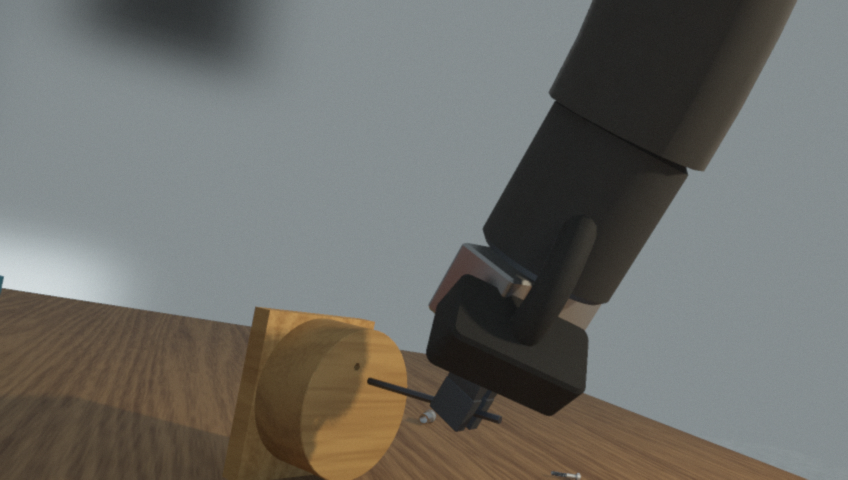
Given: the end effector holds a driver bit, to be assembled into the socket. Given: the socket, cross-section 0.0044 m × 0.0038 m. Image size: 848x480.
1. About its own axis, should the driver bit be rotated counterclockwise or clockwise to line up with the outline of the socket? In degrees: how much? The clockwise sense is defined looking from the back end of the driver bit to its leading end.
Hard to tell from this view: somewhere between 17° clockwise and 30° counterclockwise. A closer look or another angle would help.
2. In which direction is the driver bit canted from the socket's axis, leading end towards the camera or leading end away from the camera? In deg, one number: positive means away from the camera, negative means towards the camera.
0
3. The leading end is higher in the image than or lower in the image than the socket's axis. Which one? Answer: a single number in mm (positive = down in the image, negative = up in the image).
4.9
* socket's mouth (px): (356, 366)
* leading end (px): (368, 380)
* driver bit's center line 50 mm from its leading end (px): (449, 404)
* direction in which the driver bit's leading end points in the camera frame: [-0.78, -0.11, 0.62]
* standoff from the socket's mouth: 8.6 mm
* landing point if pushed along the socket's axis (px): (356, 377)
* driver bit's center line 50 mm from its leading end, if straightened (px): (449, 404)
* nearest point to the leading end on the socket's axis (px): (369, 370)
